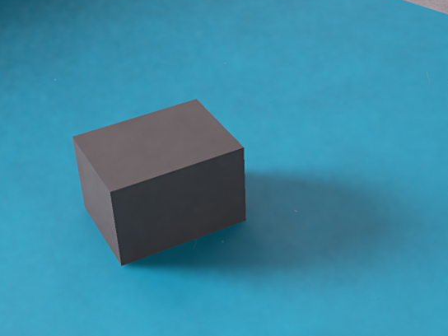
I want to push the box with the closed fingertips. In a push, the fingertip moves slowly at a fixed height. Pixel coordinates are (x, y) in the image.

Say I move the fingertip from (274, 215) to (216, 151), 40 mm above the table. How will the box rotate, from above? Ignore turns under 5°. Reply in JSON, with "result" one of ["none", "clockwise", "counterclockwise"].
{"result": "counterclockwise"}
